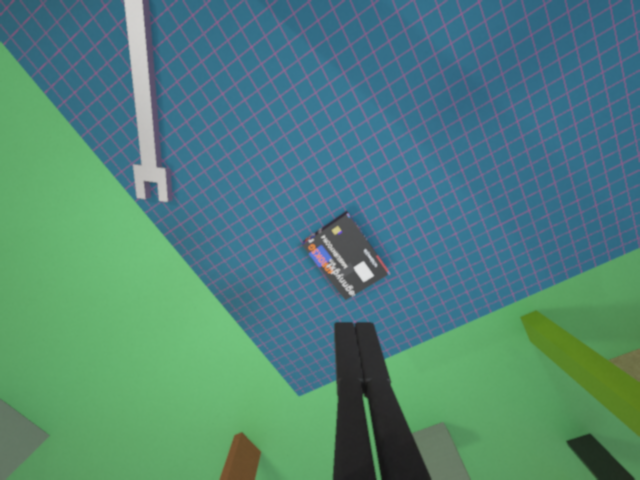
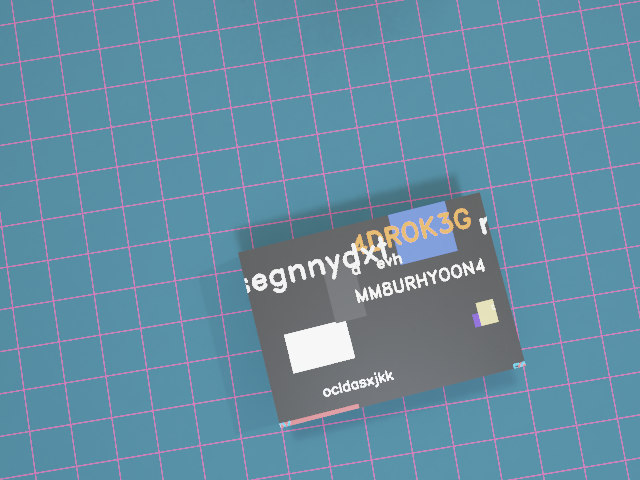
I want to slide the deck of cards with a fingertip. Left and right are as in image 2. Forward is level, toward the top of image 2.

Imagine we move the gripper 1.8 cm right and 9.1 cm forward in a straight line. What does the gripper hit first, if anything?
Nothing
